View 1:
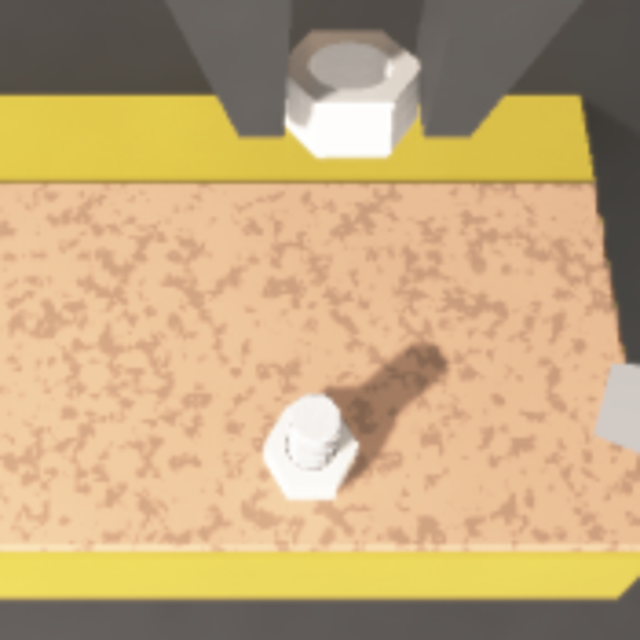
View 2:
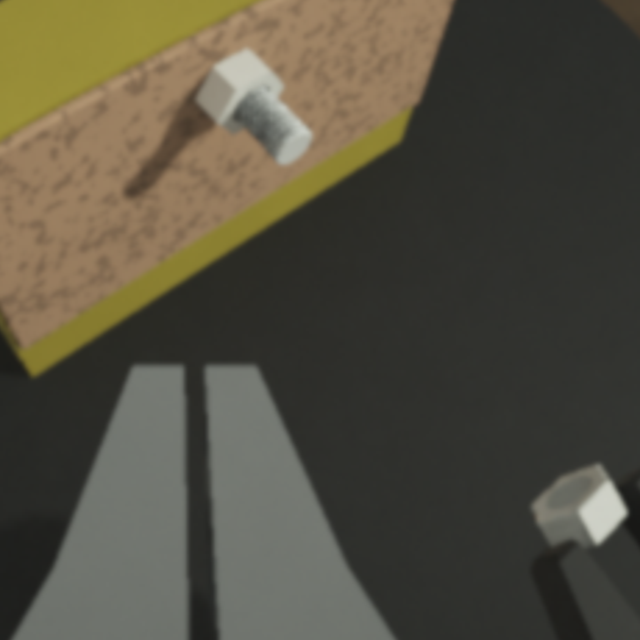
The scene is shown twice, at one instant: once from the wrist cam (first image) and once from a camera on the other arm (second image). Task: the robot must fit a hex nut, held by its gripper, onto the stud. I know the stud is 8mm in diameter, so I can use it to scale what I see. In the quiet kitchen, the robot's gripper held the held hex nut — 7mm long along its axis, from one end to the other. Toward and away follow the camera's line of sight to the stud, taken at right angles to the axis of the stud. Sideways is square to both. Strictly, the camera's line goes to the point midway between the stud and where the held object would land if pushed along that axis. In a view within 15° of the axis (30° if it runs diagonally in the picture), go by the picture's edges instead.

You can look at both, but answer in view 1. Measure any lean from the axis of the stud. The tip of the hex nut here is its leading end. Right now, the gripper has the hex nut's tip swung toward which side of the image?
Right
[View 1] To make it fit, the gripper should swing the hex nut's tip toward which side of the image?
Left
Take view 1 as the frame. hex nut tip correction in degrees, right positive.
-3
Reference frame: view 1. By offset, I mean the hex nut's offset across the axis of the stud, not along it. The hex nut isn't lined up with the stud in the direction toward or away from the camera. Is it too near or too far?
Too far
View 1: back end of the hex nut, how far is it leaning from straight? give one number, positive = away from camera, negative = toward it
+19°
